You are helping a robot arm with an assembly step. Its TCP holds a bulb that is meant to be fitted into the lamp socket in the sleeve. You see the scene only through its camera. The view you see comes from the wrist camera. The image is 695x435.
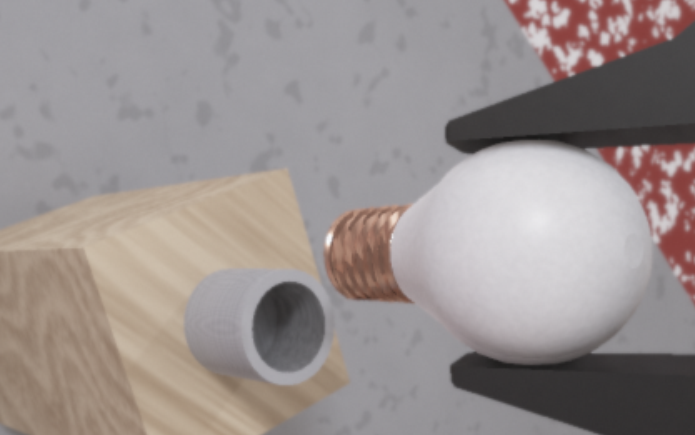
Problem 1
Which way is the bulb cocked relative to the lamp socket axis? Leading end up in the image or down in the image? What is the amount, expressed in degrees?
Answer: 0°
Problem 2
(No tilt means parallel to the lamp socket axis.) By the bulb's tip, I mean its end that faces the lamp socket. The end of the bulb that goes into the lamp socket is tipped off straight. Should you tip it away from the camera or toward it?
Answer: away
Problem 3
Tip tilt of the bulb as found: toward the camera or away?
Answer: As found, the tip is tilted 3° toward the camera.
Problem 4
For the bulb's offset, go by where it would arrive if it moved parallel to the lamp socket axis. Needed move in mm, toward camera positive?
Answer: -1 mm
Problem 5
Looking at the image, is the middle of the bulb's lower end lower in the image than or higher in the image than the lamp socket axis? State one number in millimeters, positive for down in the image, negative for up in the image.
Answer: -10
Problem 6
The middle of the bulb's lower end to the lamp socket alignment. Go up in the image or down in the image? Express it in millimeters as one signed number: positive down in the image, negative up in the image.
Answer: 10
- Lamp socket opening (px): [289, 327]
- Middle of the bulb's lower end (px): [355, 254]
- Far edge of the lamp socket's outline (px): [325, 327]
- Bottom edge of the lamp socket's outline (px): [288, 372]
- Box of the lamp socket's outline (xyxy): [252, 281, 325, 372]
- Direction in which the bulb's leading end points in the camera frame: [-0.61, 0.02, 0.80]
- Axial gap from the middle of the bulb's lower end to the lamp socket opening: 15 mm
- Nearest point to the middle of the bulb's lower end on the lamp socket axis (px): [361, 333]
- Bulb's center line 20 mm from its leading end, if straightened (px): [474, 252]
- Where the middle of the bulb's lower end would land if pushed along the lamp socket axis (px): [284, 255]
